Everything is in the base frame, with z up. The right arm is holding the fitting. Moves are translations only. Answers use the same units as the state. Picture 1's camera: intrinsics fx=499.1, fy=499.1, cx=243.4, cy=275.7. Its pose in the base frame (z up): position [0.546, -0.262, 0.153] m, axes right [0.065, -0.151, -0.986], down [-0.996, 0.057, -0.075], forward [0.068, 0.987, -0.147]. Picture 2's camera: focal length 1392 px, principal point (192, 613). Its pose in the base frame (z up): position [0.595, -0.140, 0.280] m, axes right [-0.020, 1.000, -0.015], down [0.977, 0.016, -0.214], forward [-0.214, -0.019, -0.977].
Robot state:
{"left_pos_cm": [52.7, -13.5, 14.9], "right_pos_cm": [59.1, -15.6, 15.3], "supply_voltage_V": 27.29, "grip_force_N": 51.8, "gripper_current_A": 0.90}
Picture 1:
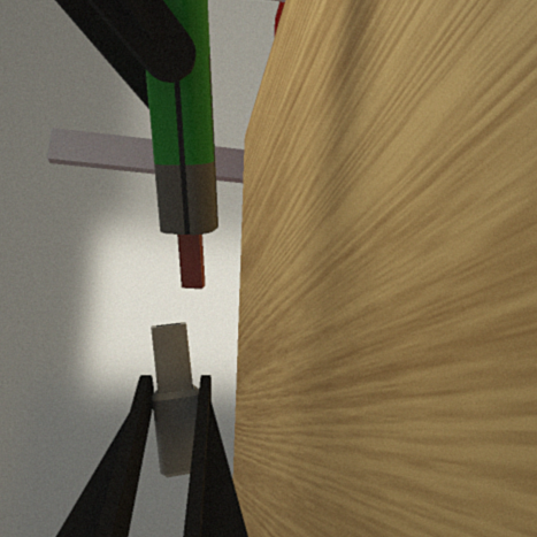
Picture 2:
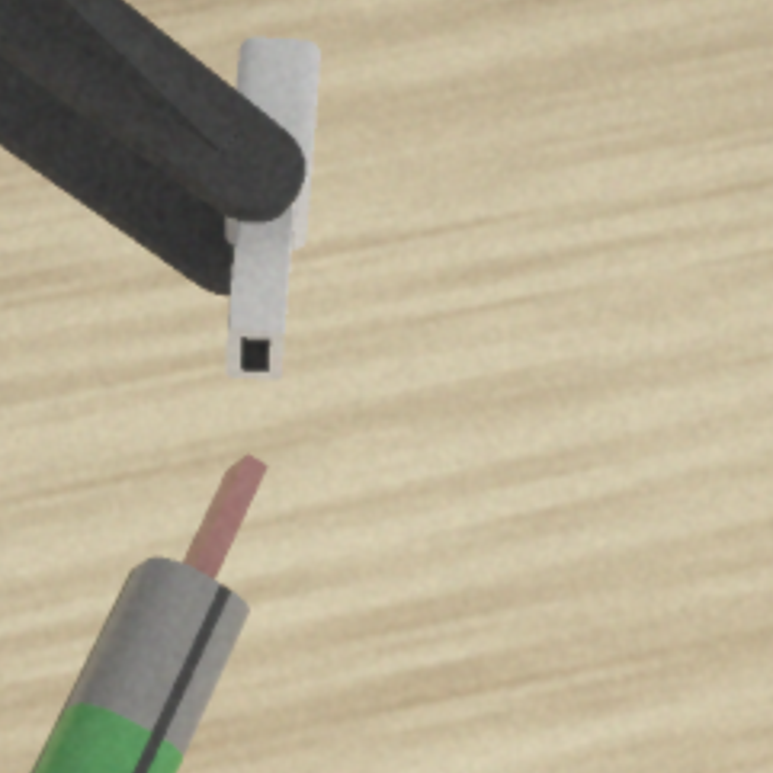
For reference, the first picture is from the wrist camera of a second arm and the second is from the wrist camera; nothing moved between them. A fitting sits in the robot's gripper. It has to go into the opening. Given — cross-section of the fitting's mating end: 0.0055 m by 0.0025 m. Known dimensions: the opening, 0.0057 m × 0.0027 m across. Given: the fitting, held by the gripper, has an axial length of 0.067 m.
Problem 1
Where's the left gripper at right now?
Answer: [52.7, -13.5, 14.9]

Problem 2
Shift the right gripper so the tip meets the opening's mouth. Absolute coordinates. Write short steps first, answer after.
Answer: Now at [59.1, -15.6, 15.3]
Move by [-1.0, 0.0, 0.5]
x: 59.1 - 1.0 = 58.1
y: -15.6 + 0.0 = -15.6
z: 15.3 + 0.5 = 15.8
=> [58.1, -15.6, 15.8]

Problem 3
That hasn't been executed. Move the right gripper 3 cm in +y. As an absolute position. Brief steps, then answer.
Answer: Now at [59.1, -15.6, 15.3]
Move by [0.0, 3.0, 0.0]
x: 59.1 + 0.0 = 59.1
y: -15.6 + 3.0 = -12.6
z: 15.3 + 0.0 = 15.3
=> [59.1, -12.6, 15.3]

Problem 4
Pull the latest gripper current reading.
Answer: 0.90 A
